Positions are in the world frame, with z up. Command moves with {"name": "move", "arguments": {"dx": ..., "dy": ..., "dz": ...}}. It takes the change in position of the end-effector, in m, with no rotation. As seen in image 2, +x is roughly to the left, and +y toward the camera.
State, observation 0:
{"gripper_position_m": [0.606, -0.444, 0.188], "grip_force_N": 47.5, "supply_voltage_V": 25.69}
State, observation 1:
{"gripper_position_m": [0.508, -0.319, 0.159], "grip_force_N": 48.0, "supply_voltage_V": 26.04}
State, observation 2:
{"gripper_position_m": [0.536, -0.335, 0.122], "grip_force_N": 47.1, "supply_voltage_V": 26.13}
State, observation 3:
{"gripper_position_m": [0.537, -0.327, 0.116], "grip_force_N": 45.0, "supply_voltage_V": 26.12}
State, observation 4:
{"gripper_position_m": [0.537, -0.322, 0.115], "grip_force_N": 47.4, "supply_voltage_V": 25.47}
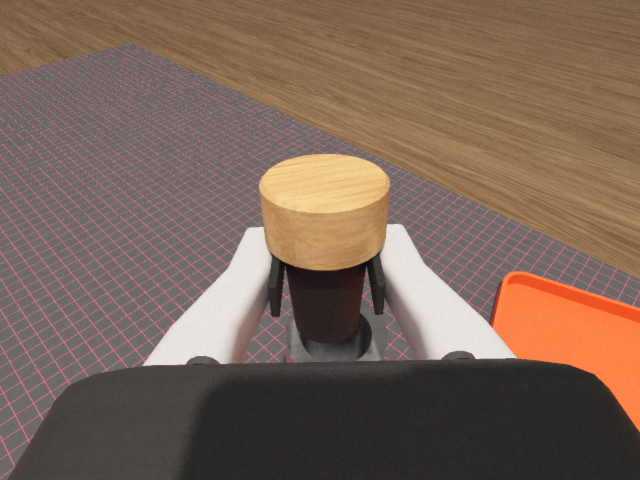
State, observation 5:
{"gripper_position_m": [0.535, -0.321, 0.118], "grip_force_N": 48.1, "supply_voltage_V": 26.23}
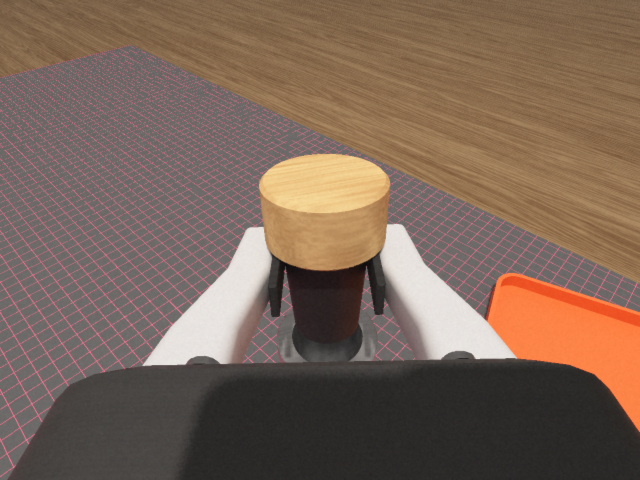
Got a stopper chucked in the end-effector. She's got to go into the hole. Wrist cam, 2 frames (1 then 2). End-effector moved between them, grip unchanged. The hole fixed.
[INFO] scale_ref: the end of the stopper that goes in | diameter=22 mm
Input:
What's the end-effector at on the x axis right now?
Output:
0.535

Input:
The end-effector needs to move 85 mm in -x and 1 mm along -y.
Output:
{"name": "move", "arguments": {"dx": -0.085, "dy": -0.001, "dz": 0.000}}

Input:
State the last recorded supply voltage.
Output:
26.23 V

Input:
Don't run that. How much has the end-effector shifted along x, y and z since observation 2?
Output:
[-0.001, 0.014, -0.004]
